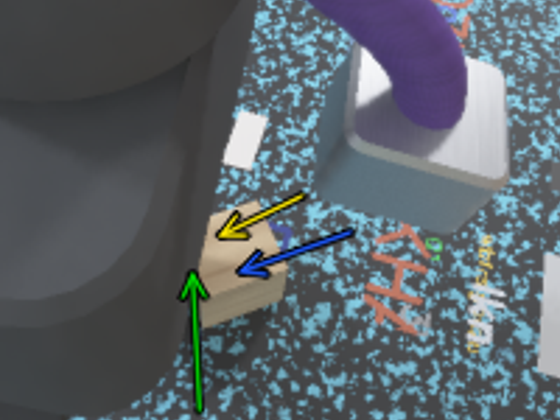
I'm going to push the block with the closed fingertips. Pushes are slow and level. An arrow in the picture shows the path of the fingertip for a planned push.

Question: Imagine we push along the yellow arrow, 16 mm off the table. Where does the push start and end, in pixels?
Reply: From (302, 195) to (221, 235)

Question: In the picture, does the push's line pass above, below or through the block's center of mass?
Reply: Above it

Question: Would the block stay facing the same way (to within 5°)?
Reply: No
